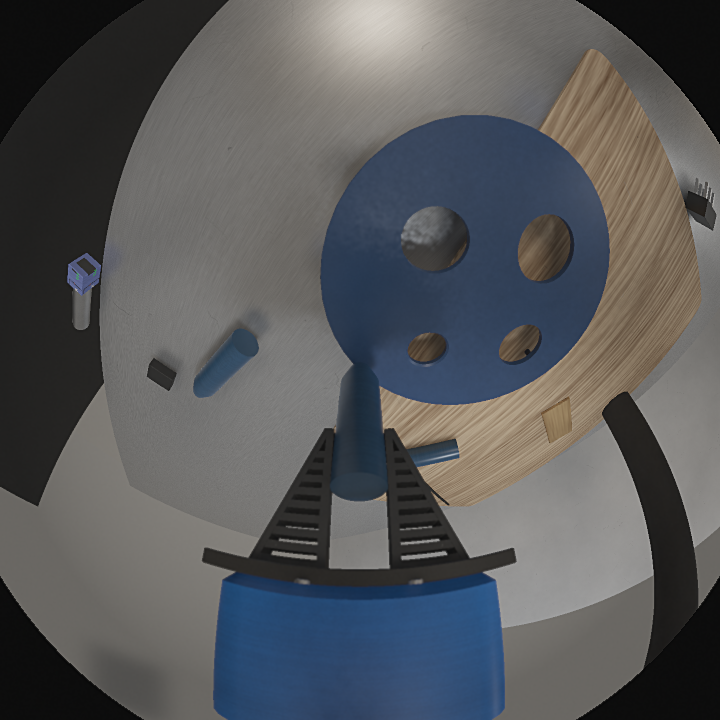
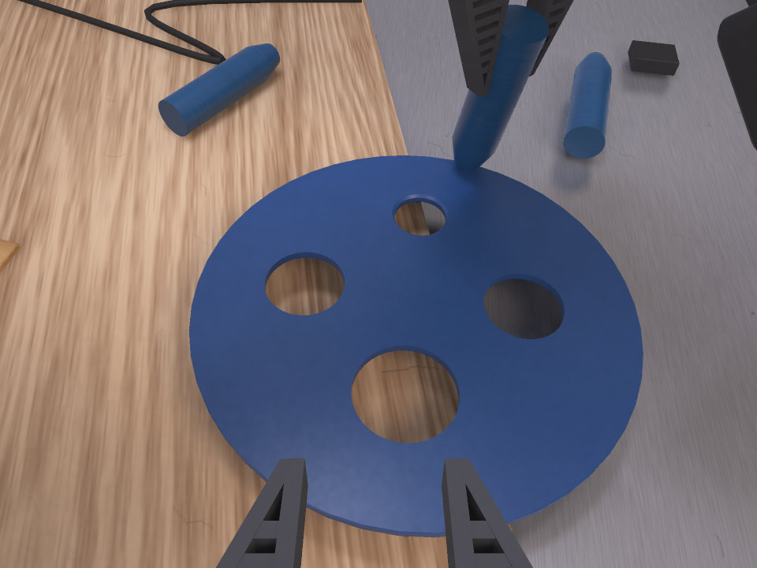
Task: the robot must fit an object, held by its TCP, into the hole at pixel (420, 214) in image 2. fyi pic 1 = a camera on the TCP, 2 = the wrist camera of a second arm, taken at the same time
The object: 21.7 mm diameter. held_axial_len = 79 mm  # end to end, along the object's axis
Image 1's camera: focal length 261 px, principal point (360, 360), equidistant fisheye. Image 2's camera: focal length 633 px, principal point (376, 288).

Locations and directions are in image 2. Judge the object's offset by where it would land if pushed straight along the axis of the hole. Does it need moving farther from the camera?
No.

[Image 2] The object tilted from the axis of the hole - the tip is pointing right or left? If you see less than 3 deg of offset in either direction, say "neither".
left

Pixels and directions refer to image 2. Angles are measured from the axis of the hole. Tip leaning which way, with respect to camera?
Away from the camera.
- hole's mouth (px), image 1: (427, 350)
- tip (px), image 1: (360, 372)
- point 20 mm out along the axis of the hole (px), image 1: (434, 373)
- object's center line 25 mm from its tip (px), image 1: (359, 398)
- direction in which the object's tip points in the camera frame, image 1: [0.01, -0.51, 0.86]
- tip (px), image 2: (467, 159)
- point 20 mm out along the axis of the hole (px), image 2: (424, 182)
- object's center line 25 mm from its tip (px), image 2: (481, 123)
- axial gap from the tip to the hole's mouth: 2.8 mm
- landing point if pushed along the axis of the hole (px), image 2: (466, 164)
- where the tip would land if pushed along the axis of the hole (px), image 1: (360, 368)
